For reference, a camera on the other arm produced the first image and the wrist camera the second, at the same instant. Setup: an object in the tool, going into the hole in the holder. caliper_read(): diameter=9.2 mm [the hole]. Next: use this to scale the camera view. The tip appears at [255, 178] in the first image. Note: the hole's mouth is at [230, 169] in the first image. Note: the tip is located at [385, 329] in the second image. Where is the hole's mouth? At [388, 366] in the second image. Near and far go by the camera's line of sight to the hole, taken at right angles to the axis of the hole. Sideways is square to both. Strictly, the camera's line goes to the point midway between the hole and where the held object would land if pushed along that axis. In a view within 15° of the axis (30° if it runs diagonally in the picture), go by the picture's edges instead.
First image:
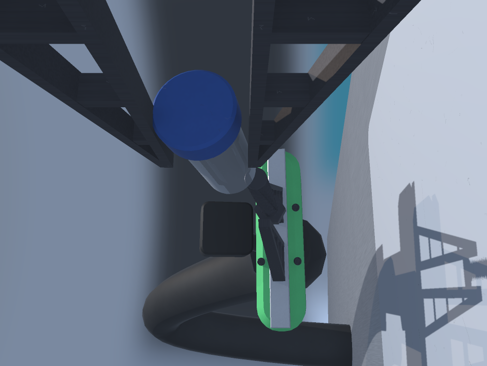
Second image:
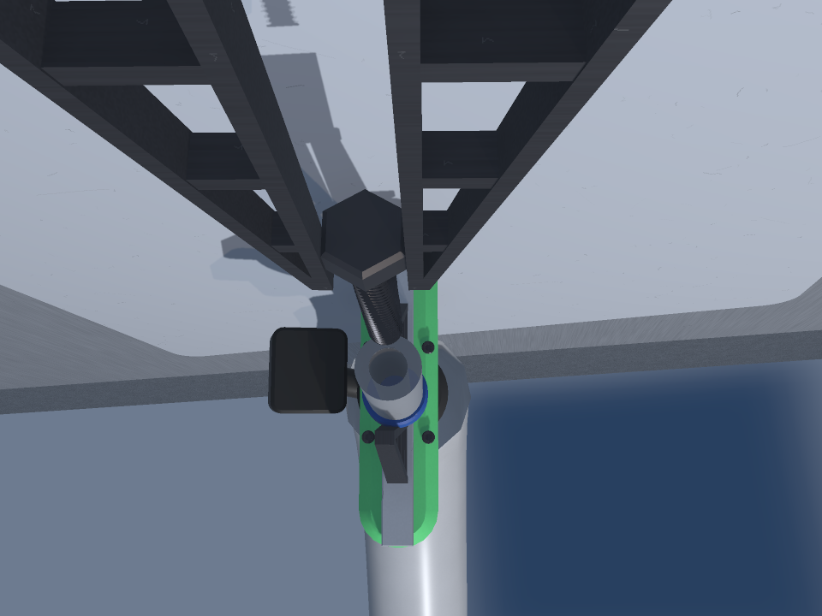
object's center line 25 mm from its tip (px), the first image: [263, 195]
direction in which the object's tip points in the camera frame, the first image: [-0.16, -0.27, -0.95]
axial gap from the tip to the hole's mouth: 10.3 mm
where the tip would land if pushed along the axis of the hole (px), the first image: [251, 168]
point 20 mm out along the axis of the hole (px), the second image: [382, 347]
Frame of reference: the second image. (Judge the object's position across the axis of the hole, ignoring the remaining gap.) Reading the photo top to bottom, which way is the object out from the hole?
Toward the top
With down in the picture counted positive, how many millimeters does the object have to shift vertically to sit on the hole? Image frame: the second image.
6.5 mm
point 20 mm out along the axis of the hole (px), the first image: [241, 186]
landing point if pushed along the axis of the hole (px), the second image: [388, 340]
